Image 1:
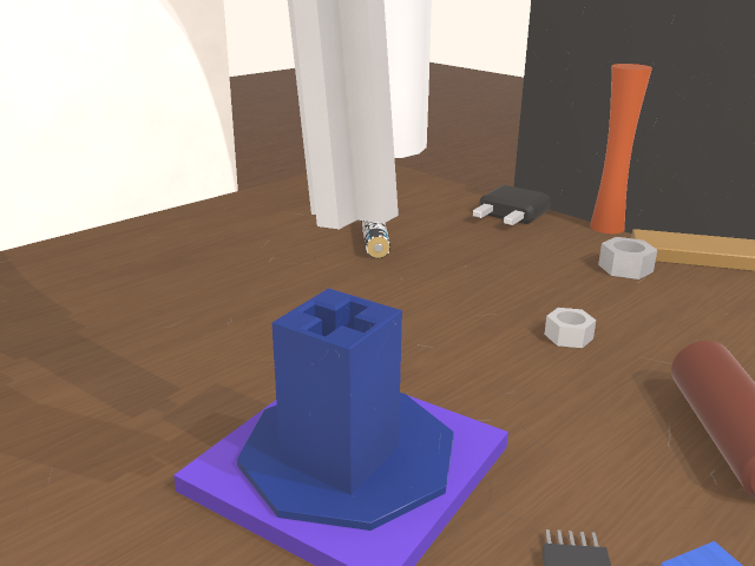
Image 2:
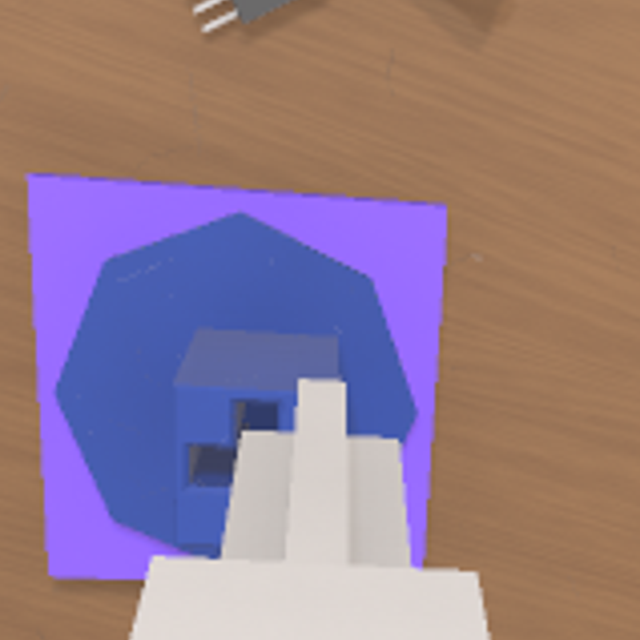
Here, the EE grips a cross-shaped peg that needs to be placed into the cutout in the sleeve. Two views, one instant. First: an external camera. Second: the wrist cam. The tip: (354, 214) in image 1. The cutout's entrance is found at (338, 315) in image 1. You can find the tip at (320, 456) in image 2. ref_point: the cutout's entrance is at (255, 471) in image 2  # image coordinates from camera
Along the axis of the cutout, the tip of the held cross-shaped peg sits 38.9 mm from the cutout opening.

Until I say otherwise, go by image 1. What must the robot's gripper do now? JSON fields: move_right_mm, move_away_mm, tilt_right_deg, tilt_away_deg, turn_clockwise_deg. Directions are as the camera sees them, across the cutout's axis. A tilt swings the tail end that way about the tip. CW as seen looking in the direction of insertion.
{"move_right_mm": -4.8, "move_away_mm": 16.9, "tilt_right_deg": 5, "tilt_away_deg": -4, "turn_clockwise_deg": 0}
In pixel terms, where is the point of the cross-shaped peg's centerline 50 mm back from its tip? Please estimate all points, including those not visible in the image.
(336, 12)
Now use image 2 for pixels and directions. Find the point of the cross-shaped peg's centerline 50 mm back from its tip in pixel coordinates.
(315, 609)
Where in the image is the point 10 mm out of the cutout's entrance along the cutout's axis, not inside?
(252, 487)
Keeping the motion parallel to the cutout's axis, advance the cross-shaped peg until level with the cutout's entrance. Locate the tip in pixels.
(321, 397)
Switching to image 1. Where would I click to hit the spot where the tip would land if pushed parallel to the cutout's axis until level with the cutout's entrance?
(354, 343)
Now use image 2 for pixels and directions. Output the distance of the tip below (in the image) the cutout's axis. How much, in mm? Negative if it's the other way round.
-12.8
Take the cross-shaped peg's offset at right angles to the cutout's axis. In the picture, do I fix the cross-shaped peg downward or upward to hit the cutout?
Fix it downward in the picture.
